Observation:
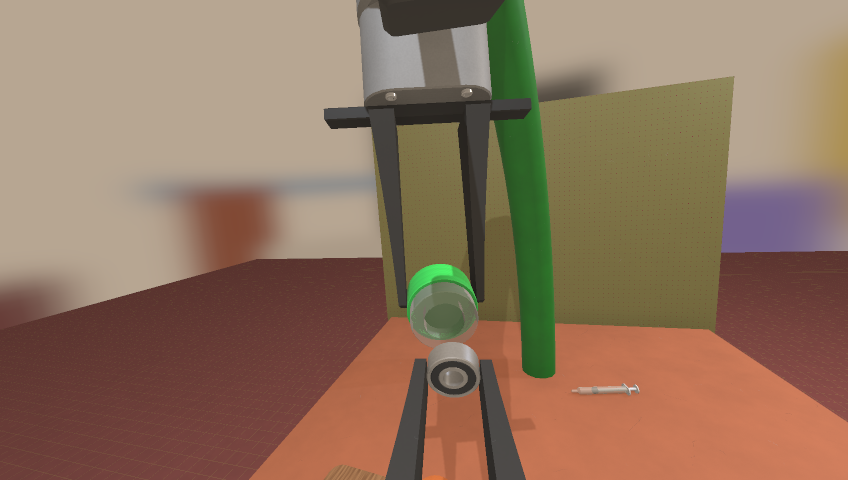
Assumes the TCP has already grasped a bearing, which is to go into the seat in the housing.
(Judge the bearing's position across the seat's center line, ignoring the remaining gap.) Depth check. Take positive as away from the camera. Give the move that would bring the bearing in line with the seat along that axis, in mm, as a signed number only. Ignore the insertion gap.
+3.1
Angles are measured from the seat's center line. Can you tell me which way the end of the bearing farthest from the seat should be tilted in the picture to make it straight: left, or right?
Right
